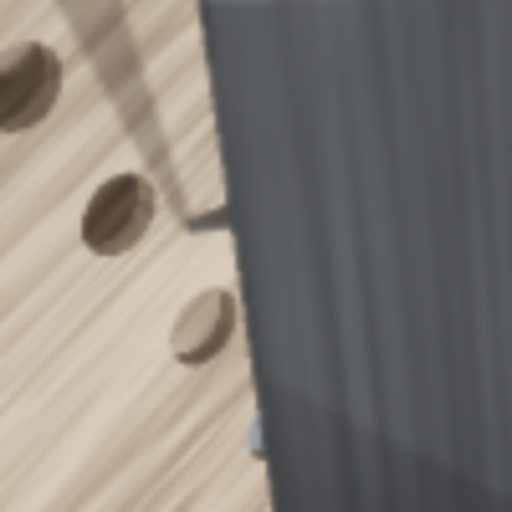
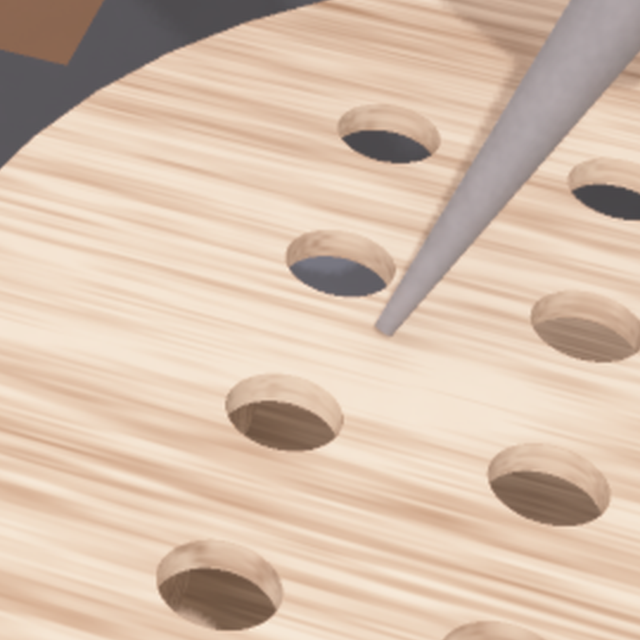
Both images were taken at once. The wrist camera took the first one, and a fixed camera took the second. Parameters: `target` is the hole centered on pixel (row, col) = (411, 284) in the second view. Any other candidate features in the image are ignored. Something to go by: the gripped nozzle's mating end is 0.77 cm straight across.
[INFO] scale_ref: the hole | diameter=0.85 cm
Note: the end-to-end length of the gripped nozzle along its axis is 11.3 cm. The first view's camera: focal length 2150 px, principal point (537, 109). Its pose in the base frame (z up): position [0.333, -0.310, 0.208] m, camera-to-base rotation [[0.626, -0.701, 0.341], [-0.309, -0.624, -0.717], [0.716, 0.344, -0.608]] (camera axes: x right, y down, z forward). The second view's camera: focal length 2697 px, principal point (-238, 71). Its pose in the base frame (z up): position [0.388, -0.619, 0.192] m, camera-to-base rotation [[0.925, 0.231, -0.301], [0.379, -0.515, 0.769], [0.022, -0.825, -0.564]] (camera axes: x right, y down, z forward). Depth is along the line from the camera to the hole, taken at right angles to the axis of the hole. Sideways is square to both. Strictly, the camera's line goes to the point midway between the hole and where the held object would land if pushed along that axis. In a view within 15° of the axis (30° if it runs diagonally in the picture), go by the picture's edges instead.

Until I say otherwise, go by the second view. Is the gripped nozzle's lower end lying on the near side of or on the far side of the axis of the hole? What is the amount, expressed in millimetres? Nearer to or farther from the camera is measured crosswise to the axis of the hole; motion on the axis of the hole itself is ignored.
11 mm to the far side
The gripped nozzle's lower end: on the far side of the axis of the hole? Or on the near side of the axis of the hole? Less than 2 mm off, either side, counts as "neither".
far side
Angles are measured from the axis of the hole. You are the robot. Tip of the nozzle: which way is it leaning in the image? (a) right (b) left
b
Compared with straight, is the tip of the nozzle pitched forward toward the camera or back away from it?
The tip is pitched forward toward the camera.
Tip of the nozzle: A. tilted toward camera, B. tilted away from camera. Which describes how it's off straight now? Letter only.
A
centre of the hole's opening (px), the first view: (204, 326)
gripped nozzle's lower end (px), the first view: (192, 226)
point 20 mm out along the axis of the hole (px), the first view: (336, 413)
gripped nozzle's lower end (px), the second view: (383, 329)
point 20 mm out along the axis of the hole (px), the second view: (322, 190)
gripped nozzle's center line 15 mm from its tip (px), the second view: (500, 169)
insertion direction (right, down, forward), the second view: [-0.02, 0.83, 0.56]
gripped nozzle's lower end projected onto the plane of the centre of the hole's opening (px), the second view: (382, 335)
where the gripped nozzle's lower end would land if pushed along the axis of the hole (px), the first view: (188, 224)
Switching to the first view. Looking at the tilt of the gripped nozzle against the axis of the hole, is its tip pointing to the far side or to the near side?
far side
